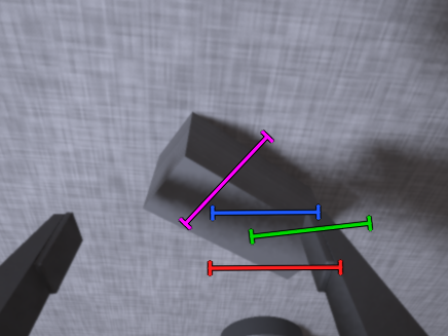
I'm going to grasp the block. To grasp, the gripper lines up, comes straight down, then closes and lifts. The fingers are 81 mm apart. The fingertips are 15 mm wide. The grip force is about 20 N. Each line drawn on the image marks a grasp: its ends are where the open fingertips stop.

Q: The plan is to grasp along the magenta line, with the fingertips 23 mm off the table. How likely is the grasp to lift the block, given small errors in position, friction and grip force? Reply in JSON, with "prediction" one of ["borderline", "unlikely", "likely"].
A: {"prediction": "likely"}
